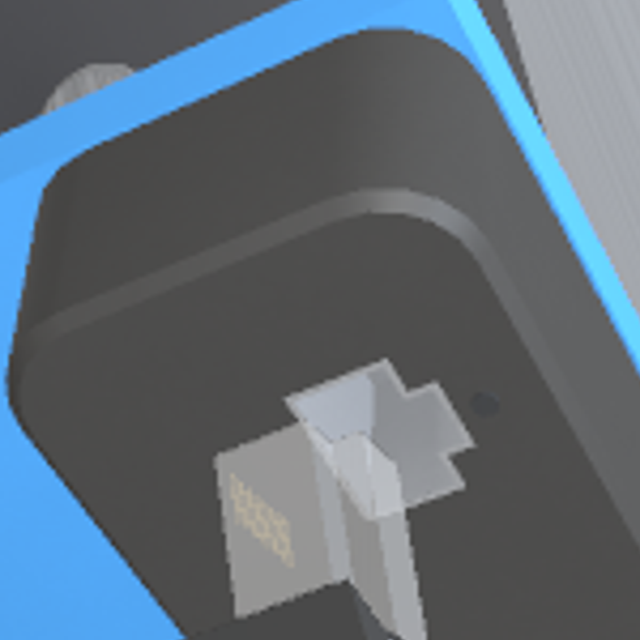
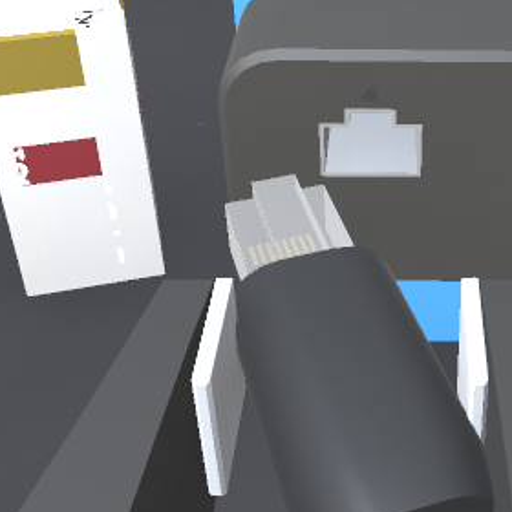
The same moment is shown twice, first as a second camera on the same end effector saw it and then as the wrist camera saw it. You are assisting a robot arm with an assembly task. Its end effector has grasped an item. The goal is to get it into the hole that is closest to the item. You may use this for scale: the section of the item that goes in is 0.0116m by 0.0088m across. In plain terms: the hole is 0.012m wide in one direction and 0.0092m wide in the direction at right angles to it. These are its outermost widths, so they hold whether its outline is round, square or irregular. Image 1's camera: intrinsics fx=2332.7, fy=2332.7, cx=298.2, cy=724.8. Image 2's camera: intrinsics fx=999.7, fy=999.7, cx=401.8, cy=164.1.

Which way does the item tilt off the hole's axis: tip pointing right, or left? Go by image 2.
Left

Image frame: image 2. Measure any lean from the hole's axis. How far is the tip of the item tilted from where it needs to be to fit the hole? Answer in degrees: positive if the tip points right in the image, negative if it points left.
-19°

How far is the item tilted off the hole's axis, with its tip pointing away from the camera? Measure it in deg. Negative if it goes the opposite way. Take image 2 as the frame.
3

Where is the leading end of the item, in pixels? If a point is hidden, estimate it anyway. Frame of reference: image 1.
[303, 474]

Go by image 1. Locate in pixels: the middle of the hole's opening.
[376, 443]

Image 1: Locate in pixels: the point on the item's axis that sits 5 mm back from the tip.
[313, 541]

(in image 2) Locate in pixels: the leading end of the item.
[276, 215]

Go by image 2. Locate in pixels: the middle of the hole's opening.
[370, 150]

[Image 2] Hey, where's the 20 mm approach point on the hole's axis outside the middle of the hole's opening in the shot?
[366, 248]

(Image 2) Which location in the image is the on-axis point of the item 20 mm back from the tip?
[322, 327]

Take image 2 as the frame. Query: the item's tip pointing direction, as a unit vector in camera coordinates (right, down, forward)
[-0.33, -0.52, 0.78]

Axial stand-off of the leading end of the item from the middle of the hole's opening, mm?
14 mm

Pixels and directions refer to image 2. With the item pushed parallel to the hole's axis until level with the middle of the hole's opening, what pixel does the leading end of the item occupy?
[287, 148]

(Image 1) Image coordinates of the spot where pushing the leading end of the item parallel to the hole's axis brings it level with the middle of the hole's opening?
[310, 334]

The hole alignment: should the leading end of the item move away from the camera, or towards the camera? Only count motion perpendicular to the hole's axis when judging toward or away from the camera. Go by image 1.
Away
